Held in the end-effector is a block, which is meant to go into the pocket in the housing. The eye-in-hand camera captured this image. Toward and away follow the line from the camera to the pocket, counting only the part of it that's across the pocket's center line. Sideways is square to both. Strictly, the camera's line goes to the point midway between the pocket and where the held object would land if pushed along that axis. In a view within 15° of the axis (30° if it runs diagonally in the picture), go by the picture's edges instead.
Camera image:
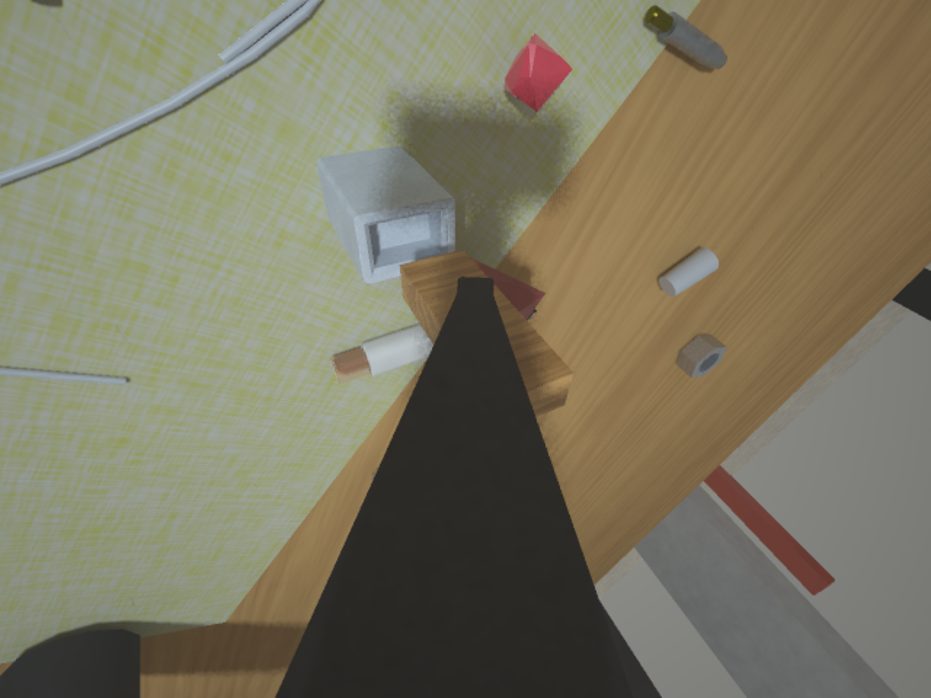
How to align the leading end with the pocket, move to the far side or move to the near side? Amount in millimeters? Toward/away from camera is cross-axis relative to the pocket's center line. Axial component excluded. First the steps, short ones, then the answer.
Leading end at (432, 273), pocket at (409, 242)
Gap along the axis ≈ 17.7 mm
Pushed straight in, it lands at (409, 242)
Its miss has a component of 0.2 px to the near side
Scale that way ≈ 2.85 px/mm
Offset = 0.2 / 2.85 = 0.1 mm
=> 0.1 mm to the far side
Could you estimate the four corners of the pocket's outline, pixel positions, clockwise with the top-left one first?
(370, 228), (442, 213), (443, 255), (376, 271)
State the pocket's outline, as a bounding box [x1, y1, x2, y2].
[370, 213, 443, 271]
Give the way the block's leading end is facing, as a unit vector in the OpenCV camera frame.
[-0.45, -0.64, 0.62]
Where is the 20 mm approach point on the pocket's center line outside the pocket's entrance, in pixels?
(436, 277)
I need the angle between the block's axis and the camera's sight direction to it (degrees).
40
